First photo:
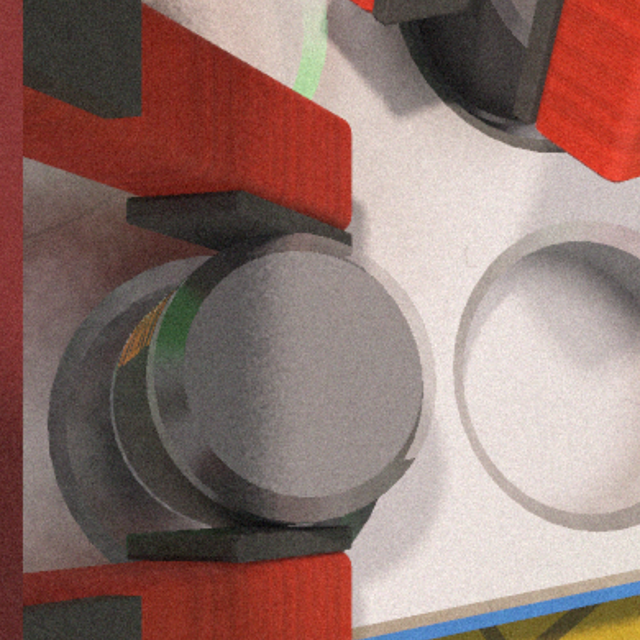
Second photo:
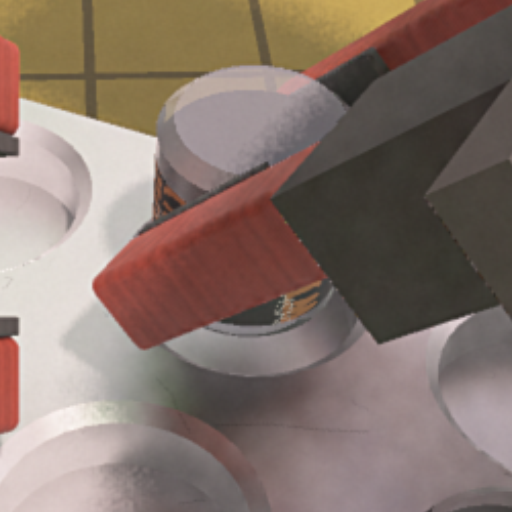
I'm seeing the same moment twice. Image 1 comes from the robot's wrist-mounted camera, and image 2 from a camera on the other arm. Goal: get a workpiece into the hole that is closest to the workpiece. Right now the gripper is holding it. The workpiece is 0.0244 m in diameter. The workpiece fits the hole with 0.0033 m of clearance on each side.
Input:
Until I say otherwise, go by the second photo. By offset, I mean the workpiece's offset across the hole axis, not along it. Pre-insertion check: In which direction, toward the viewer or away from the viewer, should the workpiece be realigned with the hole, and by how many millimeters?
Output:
Away from the viewer, 1.8 mm
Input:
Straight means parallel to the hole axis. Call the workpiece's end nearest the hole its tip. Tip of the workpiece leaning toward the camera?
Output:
No
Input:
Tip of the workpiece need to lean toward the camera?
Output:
Yes
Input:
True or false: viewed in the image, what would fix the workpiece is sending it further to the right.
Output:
True
